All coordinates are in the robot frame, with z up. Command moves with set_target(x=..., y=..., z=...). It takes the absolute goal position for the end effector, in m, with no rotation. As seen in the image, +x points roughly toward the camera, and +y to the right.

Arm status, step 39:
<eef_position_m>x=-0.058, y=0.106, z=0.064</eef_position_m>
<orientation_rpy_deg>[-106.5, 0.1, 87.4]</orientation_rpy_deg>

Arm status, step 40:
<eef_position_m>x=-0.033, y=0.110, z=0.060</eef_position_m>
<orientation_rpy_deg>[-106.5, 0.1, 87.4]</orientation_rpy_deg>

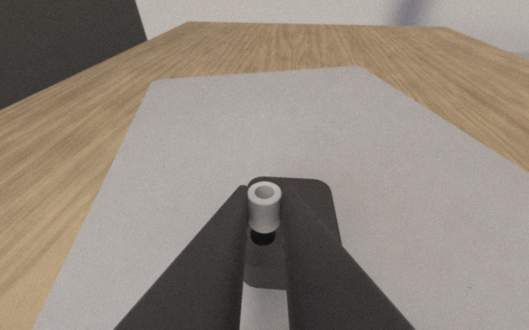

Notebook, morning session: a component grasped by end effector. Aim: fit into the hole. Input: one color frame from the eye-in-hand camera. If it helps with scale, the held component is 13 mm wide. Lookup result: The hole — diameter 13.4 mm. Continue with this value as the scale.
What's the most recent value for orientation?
[-106.5, 0.1, 87.4]
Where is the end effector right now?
x=-0.033, y=0.110, z=0.060
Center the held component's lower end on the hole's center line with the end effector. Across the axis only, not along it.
set_target(x=-0.042, y=0.110, z=0.060)
